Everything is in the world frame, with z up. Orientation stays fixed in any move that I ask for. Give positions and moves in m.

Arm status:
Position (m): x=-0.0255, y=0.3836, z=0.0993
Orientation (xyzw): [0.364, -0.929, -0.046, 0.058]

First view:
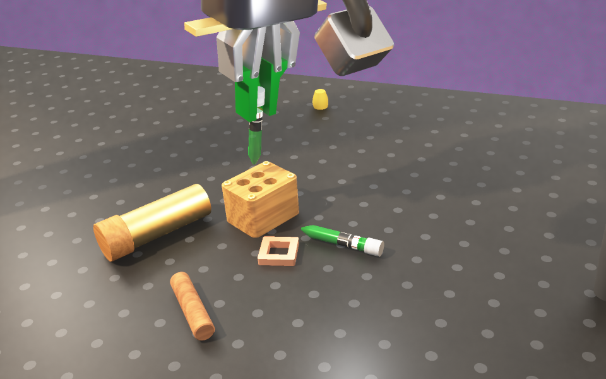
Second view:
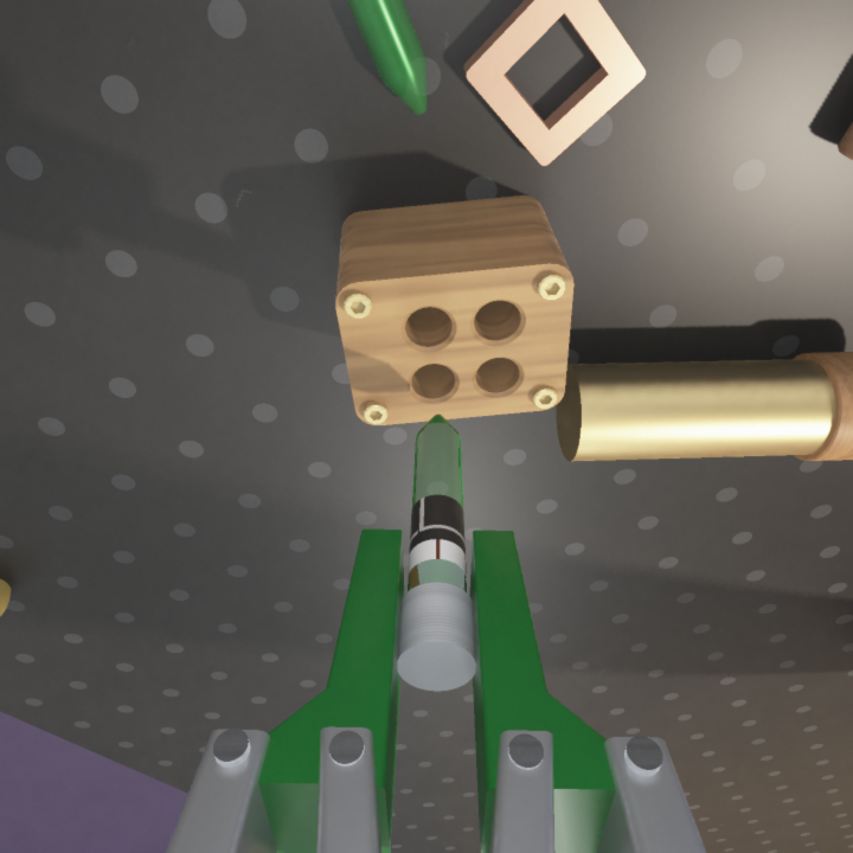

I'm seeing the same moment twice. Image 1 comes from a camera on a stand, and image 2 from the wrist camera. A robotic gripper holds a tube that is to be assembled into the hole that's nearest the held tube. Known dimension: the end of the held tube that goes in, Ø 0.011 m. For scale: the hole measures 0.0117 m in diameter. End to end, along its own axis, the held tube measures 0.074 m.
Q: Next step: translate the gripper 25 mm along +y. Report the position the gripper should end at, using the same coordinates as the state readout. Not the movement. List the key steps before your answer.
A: Now at x=-0.0255, y=0.3836, z=0.0993
Move by x=0.0000, y=0.0250, z=0.0000
x: -0.0255 + 0.0000 = -0.0255
y: 0.3836 + 0.0250 = 0.4086
z: 0.0993 + 0.0000 = 0.0993
So: x=-0.0255, y=0.4086, z=0.0993
